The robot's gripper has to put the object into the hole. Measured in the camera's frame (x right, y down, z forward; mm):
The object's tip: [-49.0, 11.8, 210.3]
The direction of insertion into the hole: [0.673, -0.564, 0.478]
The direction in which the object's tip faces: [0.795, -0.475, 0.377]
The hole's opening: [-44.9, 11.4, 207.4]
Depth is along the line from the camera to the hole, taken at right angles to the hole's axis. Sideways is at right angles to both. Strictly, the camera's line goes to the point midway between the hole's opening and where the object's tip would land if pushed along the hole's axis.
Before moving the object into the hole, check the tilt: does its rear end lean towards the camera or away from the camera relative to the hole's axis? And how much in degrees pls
7° away
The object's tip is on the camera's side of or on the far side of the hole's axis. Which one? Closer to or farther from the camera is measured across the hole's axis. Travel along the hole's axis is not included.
Far side
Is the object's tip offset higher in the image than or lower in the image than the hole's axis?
Higher
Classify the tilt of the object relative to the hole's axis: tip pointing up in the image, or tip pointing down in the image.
Down
